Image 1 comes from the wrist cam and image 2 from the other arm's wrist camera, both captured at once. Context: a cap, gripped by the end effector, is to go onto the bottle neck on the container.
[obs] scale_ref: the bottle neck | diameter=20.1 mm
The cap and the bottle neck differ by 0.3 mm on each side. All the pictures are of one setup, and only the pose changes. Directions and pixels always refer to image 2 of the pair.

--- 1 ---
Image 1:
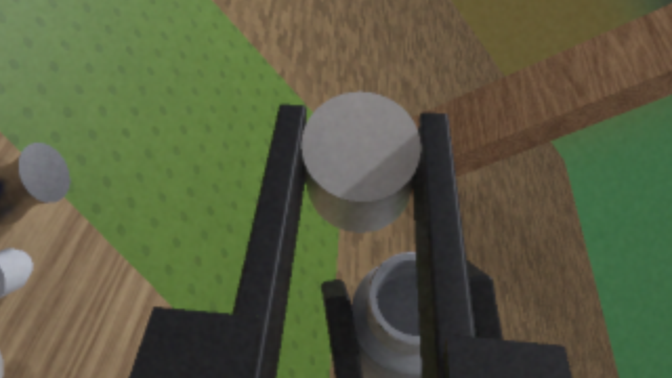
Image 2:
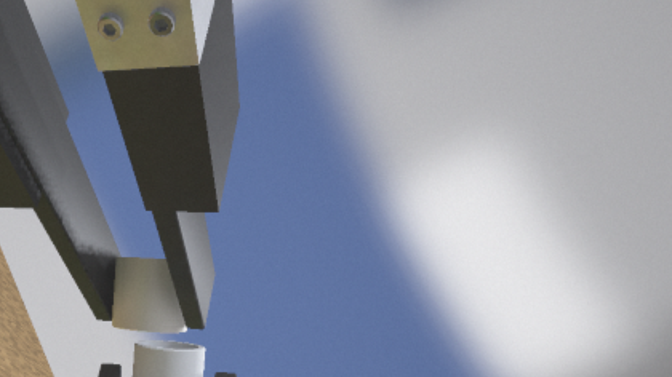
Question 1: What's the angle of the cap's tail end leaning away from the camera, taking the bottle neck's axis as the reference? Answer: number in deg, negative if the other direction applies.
0

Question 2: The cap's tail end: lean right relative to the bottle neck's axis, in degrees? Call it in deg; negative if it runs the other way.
0

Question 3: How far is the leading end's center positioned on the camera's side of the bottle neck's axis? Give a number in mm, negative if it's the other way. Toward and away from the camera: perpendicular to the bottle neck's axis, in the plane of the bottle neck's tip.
-28

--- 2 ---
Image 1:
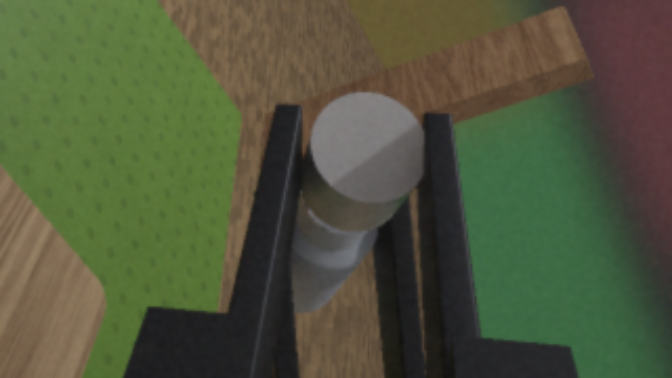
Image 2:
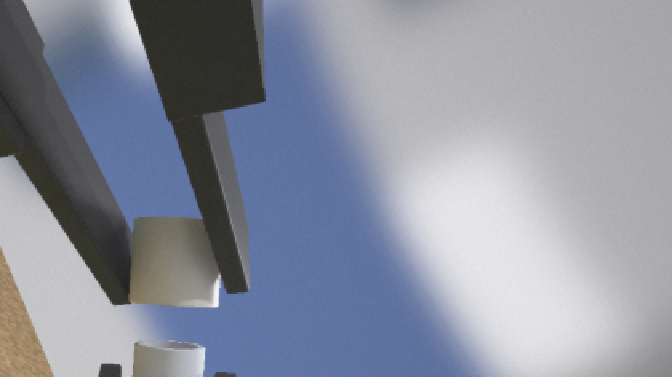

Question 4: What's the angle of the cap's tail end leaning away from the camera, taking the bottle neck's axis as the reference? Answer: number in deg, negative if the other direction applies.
0

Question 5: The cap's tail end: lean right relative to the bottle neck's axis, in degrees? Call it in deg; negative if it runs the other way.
0

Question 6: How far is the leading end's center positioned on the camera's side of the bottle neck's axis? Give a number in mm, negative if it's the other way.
0

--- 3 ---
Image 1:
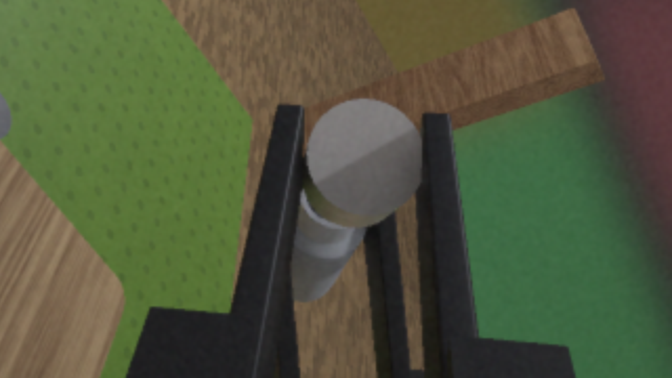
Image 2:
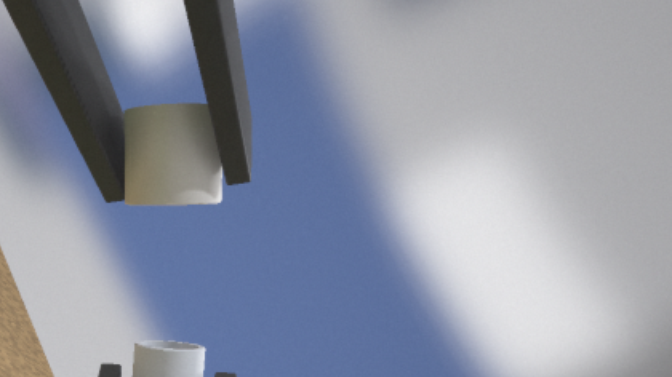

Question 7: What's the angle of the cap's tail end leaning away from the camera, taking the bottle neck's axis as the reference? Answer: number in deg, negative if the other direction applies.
-9

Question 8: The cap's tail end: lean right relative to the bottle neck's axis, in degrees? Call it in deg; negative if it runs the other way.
-4

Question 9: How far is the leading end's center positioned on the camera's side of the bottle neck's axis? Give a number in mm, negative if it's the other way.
7
